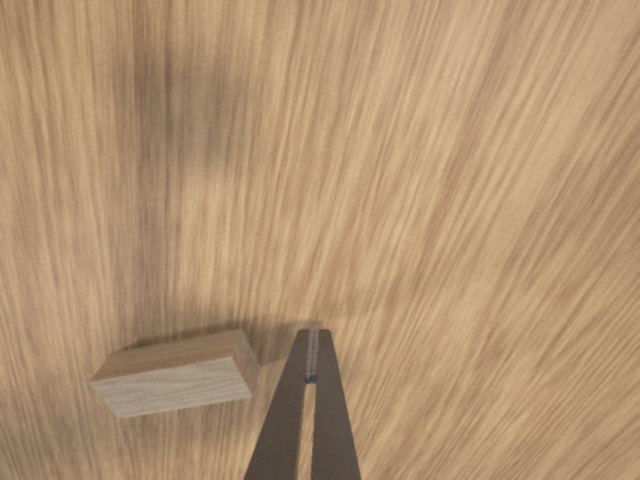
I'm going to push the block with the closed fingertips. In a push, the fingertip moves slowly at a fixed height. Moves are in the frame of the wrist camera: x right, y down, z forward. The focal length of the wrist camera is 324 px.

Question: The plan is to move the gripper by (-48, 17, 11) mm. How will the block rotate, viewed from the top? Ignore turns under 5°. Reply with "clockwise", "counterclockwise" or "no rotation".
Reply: no rotation

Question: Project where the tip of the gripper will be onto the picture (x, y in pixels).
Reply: (215, 362)

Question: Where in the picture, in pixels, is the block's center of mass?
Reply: (178, 374)

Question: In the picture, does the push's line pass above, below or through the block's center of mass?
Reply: Through it
